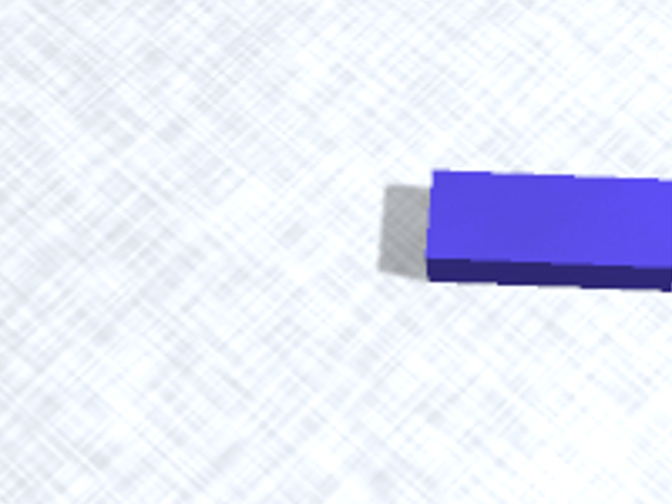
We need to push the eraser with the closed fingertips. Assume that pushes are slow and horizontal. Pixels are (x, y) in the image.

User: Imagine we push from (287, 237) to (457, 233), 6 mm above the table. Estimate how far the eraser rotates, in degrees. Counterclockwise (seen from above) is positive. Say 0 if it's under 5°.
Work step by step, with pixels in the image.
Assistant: In the image, it goes mostly right.
The center of mass is at (552, 230).
The push's line passes through the center of mass.
Pushing right, through the center of mass, slides it with almost no turn.
Answer: 0
